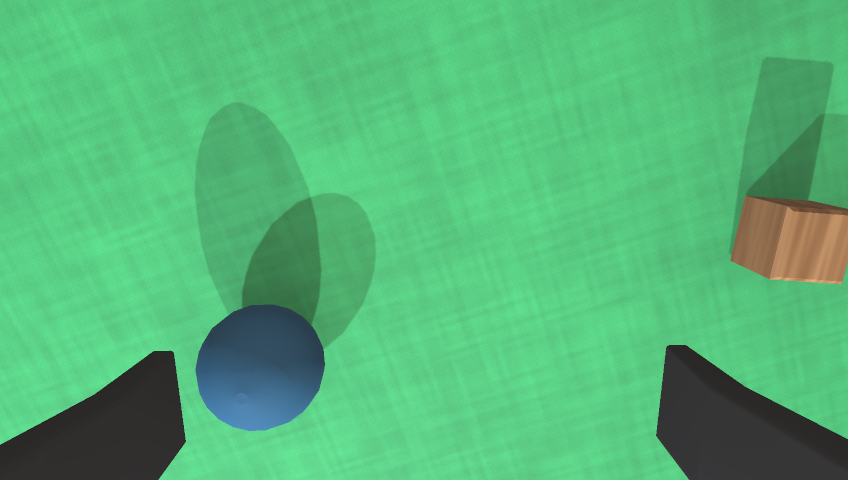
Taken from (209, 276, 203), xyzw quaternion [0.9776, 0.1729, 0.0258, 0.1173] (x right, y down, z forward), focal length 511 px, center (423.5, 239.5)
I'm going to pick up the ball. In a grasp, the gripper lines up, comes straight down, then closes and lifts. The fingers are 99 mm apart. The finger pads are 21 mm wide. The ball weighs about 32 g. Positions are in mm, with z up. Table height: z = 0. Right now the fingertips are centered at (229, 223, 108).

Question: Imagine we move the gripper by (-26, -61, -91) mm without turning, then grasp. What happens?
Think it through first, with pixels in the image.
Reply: Open fingertips: (184, 385) and (431, 382)
Their height above the table: 17 mm
Way in: clear.
The fingers overlap it by 29 mm from their tips.
Width at the pads: 46 mm
Once gripped, the pads press on it about 10° from head-on.
Weight: about 32 g
Center of mass: (262, 365), 12 mm horizontally from the middle of where it's gripped
The pads can hold that.
Answer: It's held firmly, and lifts cleanly.

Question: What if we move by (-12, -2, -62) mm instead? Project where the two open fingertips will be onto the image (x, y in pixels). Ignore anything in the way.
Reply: (230, 287) and (537, 284)

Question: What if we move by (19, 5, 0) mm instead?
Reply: (276, 405) and (754, 399)
